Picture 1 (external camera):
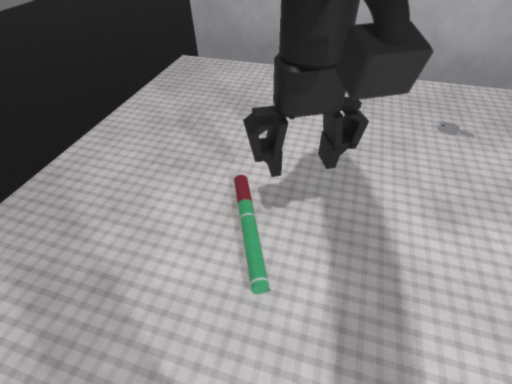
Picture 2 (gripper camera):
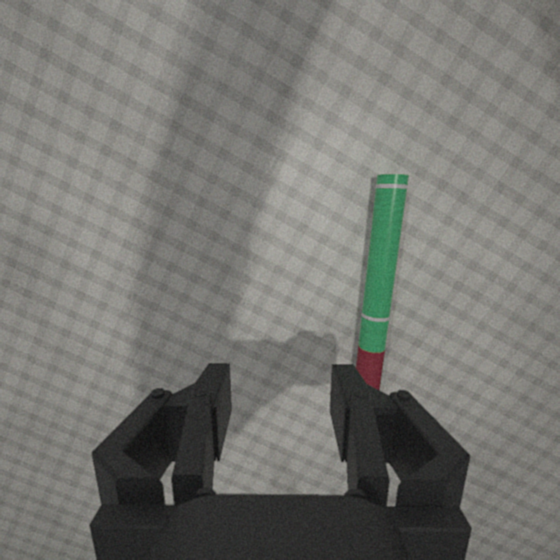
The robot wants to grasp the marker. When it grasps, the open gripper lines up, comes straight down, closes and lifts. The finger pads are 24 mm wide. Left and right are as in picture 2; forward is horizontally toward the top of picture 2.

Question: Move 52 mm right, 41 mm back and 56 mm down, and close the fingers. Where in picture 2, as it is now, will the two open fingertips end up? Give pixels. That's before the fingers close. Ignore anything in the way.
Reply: [326, 390] and [393, 390]

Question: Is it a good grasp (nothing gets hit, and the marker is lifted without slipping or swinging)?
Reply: Yes
